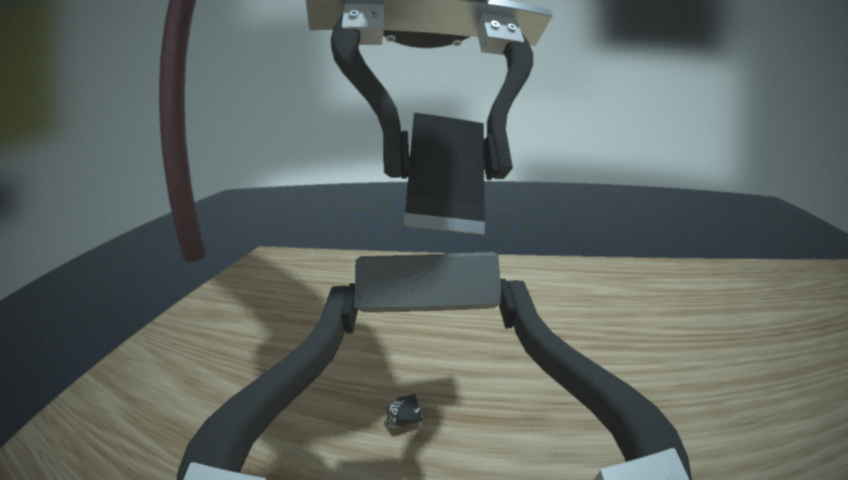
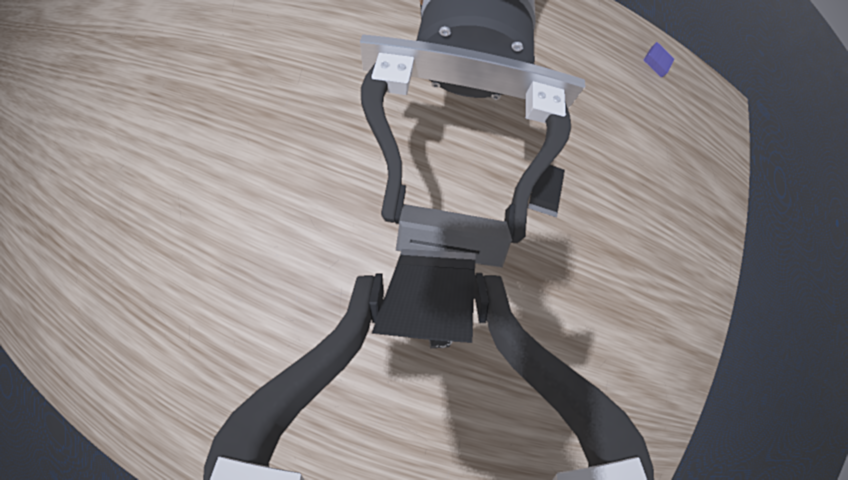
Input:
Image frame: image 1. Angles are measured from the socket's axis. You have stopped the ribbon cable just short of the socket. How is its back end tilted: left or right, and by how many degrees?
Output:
Right, 5°
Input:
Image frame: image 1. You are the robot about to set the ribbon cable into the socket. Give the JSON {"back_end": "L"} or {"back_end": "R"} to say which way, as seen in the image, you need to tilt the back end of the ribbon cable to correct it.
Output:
{"back_end": "L"}
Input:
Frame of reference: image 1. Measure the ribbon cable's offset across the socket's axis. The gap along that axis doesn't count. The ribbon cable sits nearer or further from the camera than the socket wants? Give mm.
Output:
Nearer, 2.8 mm.
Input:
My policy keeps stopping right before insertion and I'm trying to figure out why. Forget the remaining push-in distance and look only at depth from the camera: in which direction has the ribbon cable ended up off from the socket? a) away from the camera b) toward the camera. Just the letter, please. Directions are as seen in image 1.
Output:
b
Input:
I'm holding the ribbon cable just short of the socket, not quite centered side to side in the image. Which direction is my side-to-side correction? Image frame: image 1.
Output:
Leftward.
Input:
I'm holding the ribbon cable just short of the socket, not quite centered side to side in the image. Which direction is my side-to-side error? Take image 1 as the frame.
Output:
Rightward.
